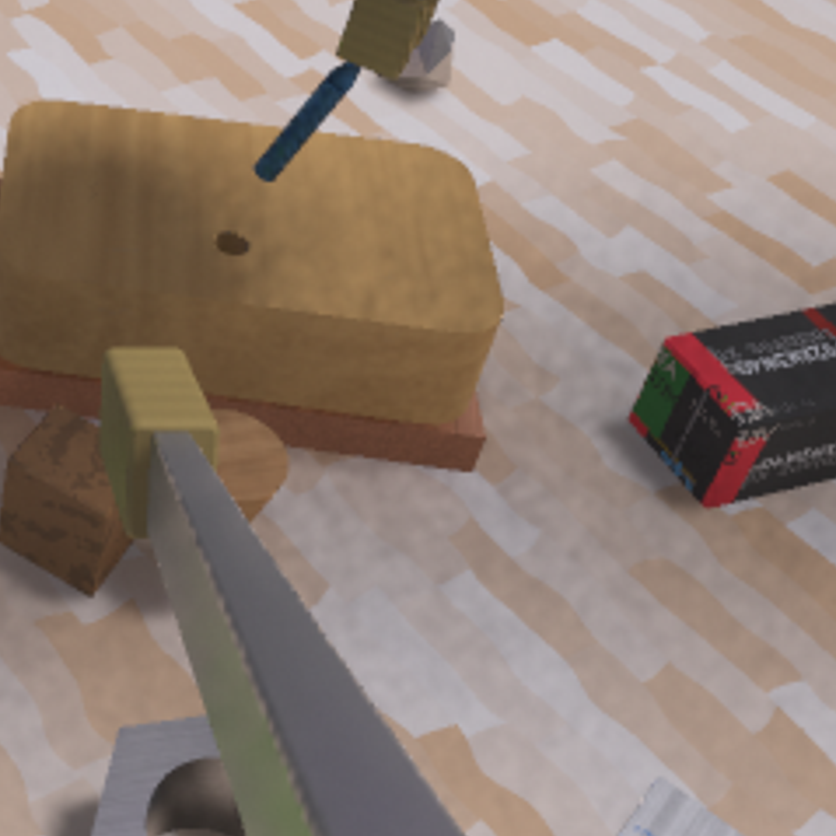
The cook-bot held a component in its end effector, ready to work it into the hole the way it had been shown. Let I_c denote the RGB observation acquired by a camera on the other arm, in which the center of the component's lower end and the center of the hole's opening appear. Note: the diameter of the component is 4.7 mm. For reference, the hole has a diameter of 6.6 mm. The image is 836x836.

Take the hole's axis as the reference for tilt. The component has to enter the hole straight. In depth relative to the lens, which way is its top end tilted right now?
Toward the lens
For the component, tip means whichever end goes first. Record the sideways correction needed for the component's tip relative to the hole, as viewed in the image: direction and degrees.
Right, 19.1°
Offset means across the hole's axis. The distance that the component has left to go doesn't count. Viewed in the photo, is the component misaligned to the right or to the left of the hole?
Right
